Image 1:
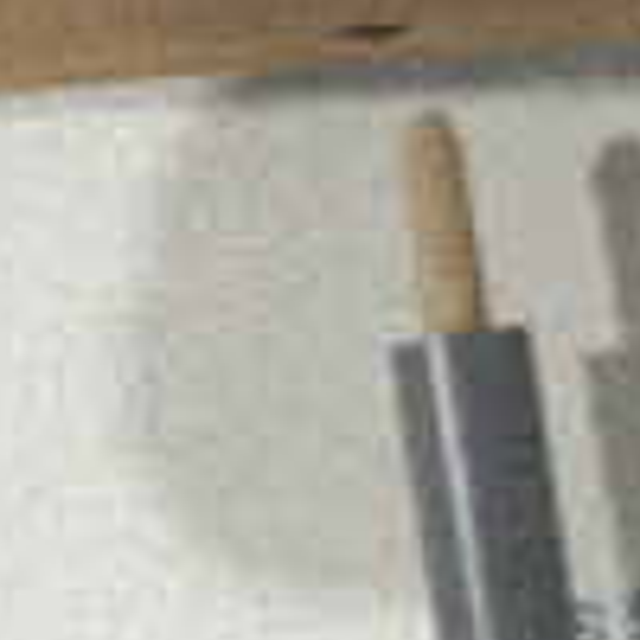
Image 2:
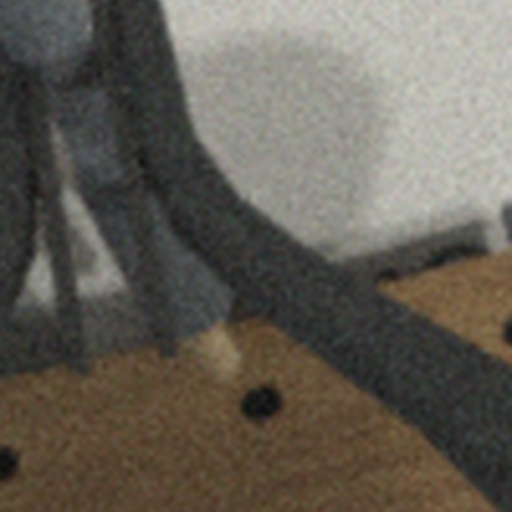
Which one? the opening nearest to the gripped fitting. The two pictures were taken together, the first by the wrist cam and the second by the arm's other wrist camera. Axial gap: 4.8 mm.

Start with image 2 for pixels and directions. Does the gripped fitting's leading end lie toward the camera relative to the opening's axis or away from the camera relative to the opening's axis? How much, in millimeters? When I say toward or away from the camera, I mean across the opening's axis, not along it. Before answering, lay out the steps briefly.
Image 2: tip at [224, 370], opening at [261, 403]
Image 1: tip at [423, 113], opening at [372, 32]
Let g be the gap along the axis, d the offset away from image 2's camera, and s the offset to the right in image 2
s ≈ -2.4 mm
In image 2 it looks 4.3 mm out along the axis: 0.56 g + 0.83 d + 0.01 s = 4.3
In image 1 it looks 5.0 mm out along the axis: 0.99 g + 0.16 d + 0.02 s = 5.0
Solving: g = 4.8 mm, d = 2.0 mm
So: 2.0 mm away
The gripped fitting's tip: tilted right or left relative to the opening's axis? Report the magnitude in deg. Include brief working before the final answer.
Tip at [224, 370]
50 mm back along its center line: [65, 66]
If it were straight, that would be at [111, 33]
The difference has a component of 53.2 px left
At about 12.39 px/mm, that's 53.2 / 12.39 = 4.3 mm
Its back end leans asin(4.3 / 50) = 5° that way, so its tip points right
So: 5° right
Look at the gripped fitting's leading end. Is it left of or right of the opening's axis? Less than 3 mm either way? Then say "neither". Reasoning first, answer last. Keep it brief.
Tip at [224, 370], opening at [261, 403]
Gap along the axis ≈ 4.8 mm
Pushed straight in, it lands at [233, 396]
Its miss has a component of 24.4 px left
Scale that way ≈ 10.12 px/mm
Offset = 24.4 / 10.12 = 2.4 mm
So: neither
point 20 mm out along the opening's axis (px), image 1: [398, 371]
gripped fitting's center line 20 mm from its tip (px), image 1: [476, 446]
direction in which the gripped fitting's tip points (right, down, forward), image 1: [-0.16, -0.98, -0.07]
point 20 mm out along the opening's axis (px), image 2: [224, 289]
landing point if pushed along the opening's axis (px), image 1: [417, 33]
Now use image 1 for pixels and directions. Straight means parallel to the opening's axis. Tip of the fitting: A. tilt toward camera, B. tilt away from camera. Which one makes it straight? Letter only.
A
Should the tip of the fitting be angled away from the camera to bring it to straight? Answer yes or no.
no
